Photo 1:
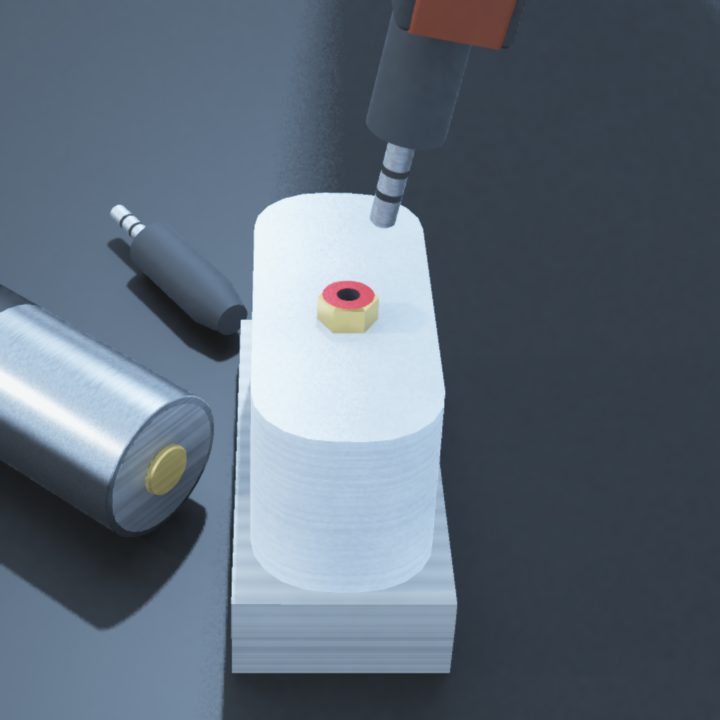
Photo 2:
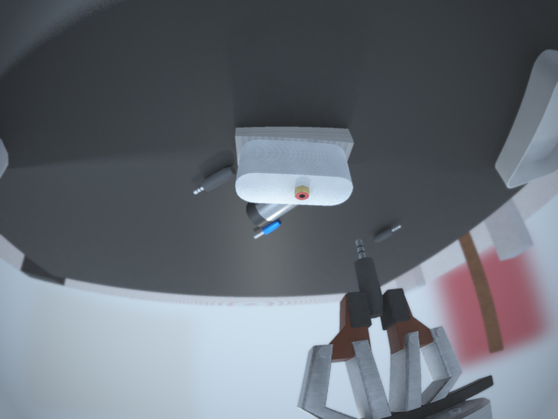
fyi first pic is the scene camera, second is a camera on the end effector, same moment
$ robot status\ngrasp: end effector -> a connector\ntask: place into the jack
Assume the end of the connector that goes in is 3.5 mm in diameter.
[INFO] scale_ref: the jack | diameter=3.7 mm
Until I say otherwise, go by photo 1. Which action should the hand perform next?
Tilt the connector's back end 10° to the left, pivoting on its tip. Shift the connector 4 mm to the left and 29 mm further from the camera. Then push it straight in.
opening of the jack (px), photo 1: (348, 294)
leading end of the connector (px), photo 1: (381, 223)
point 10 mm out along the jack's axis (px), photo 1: (350, 239)
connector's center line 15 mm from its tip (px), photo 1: (407, 122)
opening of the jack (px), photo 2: (302, 196)
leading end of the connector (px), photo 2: (358, 240)
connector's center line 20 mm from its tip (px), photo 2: (366, 272)
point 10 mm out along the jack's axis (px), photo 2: (303, 210)
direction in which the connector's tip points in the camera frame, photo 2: [-0.01, -0.72, 0.69]
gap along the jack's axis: 30 mm
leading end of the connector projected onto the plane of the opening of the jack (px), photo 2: (350, 196)
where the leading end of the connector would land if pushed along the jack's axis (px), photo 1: (371, 407)
